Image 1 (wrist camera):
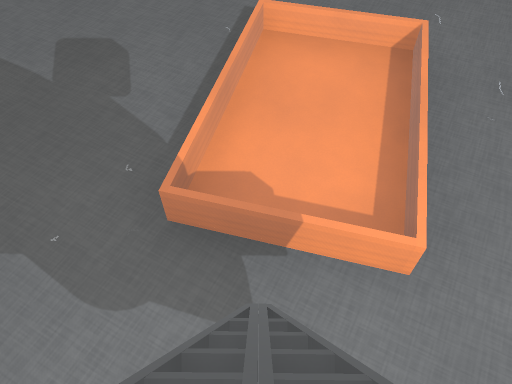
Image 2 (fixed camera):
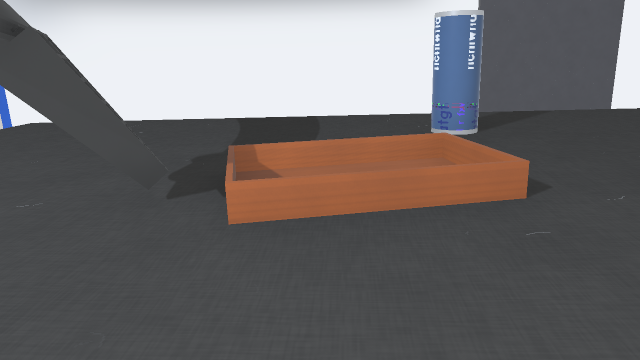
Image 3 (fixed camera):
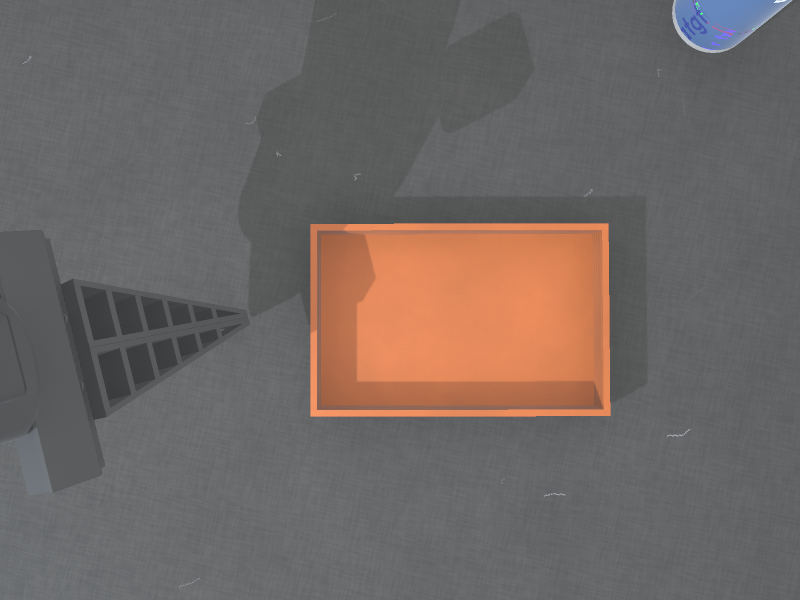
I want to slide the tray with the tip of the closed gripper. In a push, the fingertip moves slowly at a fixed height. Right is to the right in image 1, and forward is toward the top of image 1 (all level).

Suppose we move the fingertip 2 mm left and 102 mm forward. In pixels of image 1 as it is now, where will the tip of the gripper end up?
(254, 138)

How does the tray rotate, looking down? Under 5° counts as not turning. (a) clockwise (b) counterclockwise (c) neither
a

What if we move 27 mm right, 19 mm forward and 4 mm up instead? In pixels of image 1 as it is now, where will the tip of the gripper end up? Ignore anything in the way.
(325, 277)
